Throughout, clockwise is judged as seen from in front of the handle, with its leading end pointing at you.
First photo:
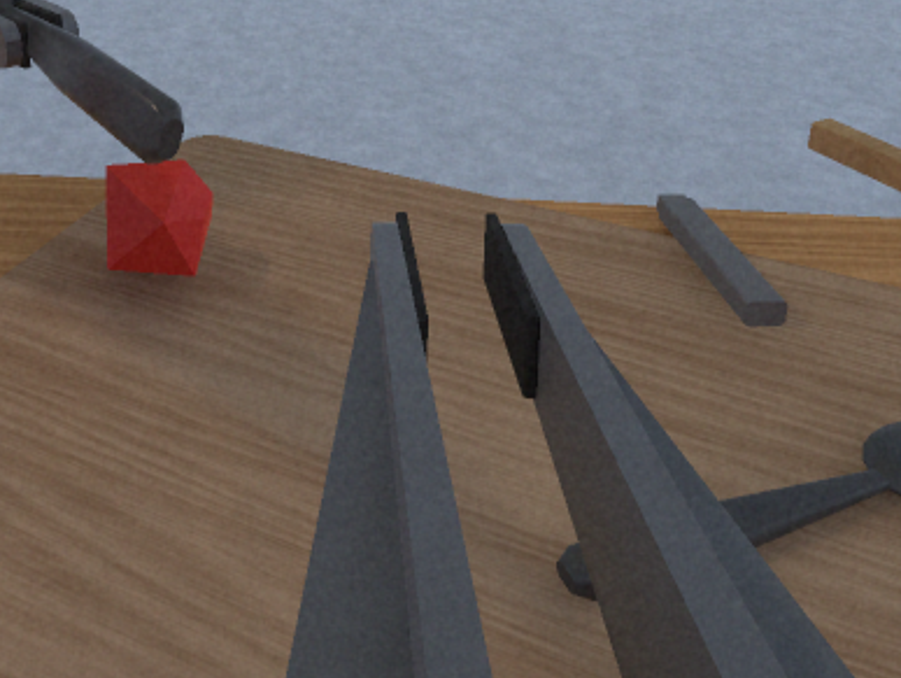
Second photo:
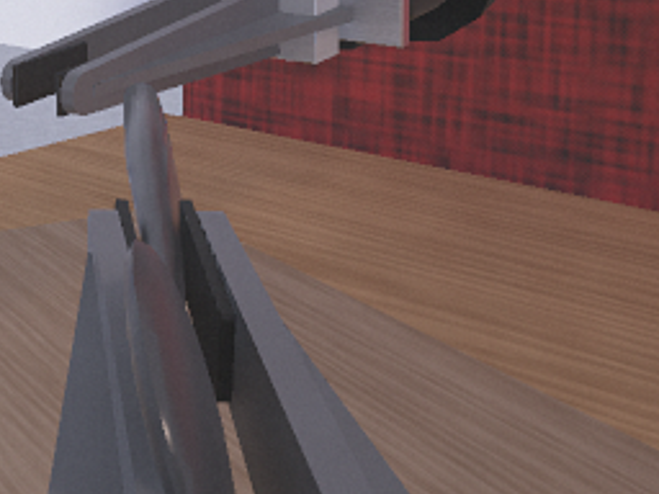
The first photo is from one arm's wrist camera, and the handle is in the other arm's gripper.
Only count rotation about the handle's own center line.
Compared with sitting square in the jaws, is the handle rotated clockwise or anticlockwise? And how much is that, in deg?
20° clockwise
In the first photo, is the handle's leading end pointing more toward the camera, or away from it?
Toward
